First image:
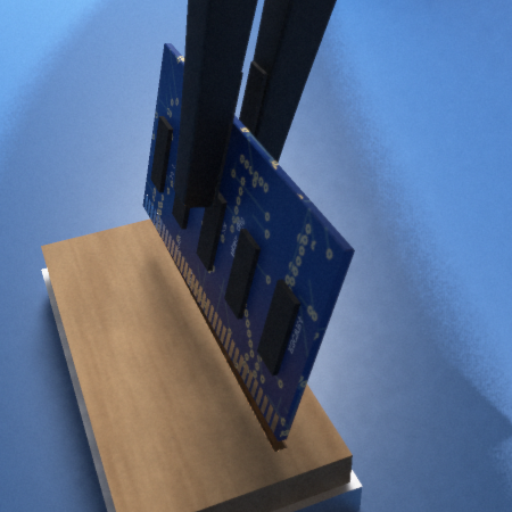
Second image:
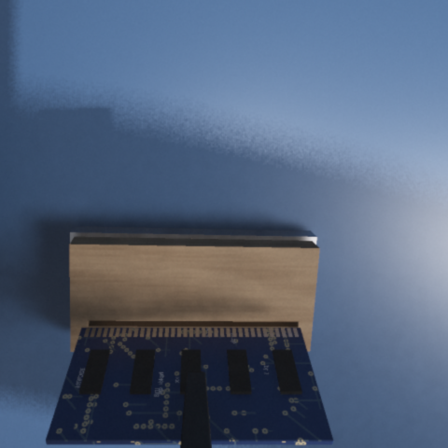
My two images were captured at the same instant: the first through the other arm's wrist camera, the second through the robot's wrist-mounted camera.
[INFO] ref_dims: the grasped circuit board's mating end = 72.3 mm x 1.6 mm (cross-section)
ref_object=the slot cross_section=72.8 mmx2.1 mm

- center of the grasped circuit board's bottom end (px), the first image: (202, 303)
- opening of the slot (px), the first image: (209, 318)
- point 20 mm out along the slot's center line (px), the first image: (200, 237)
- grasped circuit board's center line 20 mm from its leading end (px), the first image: (220, 216)
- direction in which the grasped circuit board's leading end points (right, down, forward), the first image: [-0.21, 0.77, 0.60]
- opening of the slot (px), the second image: (194, 324)
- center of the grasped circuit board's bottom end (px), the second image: (191, 329)
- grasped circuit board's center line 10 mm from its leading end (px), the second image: (190, 353)
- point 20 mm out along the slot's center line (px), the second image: (198, 359)
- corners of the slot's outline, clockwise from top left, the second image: (91, 321), (295, 321), (294, 327), (91, 326)
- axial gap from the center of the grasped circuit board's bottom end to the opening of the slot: 6 mm
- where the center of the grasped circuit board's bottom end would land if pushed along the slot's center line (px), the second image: (190, 319)
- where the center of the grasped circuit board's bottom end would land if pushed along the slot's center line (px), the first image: (204, 325)
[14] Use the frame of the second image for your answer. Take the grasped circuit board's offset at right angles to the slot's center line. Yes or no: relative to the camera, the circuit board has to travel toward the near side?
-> No
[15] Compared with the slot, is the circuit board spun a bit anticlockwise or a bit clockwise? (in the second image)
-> anticlockwise
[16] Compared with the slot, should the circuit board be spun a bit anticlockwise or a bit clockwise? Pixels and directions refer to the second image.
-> clockwise
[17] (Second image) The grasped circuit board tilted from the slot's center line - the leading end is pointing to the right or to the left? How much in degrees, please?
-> 5 degrees right
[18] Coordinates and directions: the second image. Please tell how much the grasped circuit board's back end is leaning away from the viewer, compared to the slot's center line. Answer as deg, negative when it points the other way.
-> 14
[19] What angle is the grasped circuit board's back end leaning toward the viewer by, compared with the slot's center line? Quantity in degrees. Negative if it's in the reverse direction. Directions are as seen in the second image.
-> -14
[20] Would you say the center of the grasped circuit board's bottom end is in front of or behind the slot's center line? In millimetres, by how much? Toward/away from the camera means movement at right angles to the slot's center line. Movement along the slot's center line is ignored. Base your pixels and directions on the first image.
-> 2 mm in front
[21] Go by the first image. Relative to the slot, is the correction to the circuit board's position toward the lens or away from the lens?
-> Away from the lens
